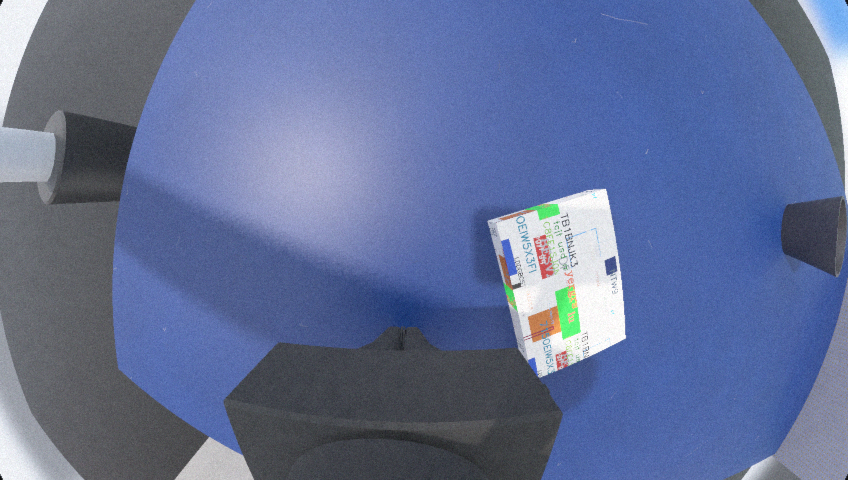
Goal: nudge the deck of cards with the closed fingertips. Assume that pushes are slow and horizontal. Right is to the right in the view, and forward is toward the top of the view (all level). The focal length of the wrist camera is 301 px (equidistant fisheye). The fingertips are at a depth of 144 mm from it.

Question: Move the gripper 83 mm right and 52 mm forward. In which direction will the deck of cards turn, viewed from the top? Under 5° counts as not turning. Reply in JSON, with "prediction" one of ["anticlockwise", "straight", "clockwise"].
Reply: {"prediction": "clockwise"}
